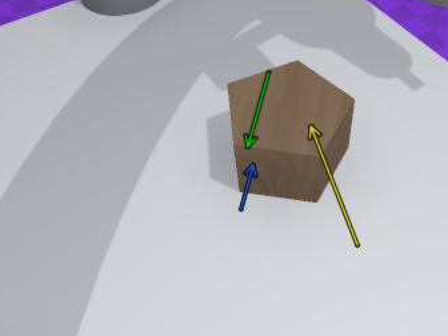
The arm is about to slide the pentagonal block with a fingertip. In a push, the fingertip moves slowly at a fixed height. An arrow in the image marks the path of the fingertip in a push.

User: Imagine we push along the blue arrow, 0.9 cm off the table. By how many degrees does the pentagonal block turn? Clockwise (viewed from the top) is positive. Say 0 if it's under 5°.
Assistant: 27
